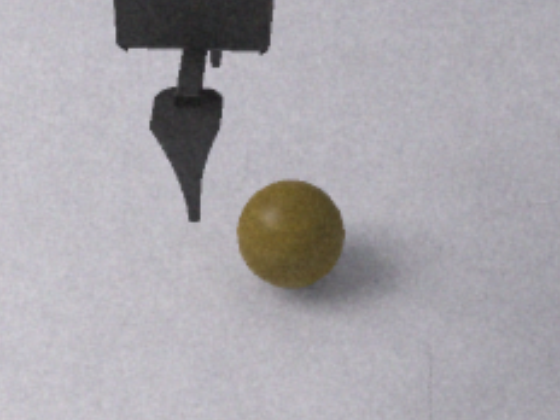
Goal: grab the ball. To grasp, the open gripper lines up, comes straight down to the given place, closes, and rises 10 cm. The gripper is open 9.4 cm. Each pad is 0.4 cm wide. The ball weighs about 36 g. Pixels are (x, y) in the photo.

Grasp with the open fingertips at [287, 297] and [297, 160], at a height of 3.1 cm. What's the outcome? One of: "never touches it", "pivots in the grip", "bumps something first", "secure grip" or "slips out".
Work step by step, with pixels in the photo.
Way in: clear.
The fingers overlap it by 1.8 cm from their tips.
Width at the pads: 4.6 cm
Once gripped, the pads press on it about 15° from head-on.
Weight: about 36 g
Center of mass: [290, 234], 0.1 cm horizontally from the middle of where it's gripped
The pads can hold that.
Answer: secure grip
